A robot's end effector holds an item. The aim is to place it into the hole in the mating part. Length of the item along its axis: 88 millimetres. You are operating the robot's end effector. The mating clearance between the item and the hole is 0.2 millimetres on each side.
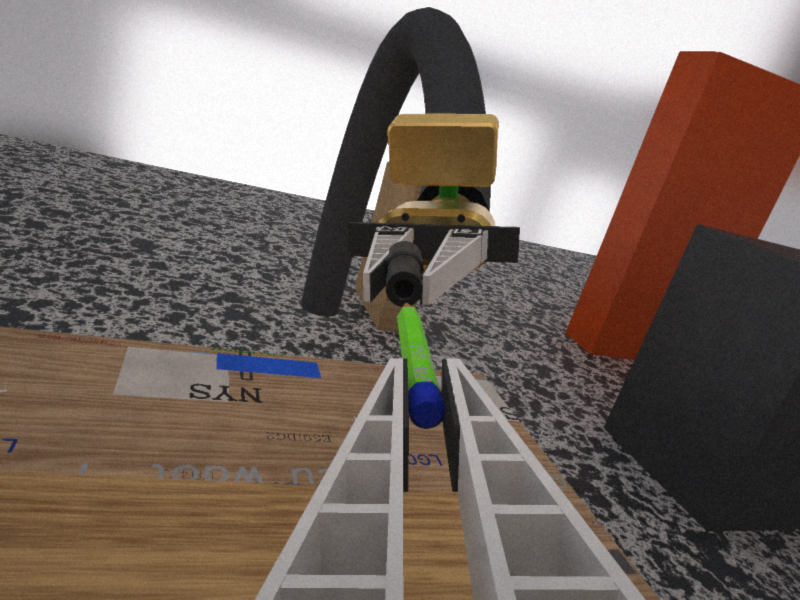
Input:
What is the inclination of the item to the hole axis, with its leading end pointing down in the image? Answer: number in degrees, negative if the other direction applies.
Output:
2
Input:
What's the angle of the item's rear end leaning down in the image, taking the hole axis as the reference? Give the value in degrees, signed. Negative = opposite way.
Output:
-2
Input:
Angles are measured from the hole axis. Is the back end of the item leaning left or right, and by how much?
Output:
Right, 2°
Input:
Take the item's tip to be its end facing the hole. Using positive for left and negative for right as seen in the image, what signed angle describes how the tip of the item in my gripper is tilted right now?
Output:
2°
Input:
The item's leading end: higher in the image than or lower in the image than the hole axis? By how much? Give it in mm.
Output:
higher, 1.8 mm
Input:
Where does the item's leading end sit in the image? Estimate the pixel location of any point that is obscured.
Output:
x=405, y=303
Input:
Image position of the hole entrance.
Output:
x=404, y=289
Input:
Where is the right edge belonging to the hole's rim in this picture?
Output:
x=414, y=289
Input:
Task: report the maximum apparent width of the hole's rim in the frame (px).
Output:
20 px
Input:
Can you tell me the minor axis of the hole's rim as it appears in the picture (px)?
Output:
19 px
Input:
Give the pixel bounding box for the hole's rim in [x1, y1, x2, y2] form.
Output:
[394, 279, 413, 298]
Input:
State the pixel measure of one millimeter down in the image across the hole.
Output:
2.5
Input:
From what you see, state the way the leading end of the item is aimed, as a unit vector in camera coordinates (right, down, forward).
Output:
[-0.04, -0.24, 0.97]
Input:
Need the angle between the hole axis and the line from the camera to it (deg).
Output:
15°
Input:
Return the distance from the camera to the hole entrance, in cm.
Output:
21.9 cm
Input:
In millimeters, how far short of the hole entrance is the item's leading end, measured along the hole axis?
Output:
Unclear when looking along the axis: roughly 13 to 36 mm. A look from the side would help.
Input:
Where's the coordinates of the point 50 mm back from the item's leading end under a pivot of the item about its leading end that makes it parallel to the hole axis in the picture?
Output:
x=406, y=356
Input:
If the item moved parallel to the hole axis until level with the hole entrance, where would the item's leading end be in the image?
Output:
x=405, y=285
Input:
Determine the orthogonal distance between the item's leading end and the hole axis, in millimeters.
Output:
1.9 mm
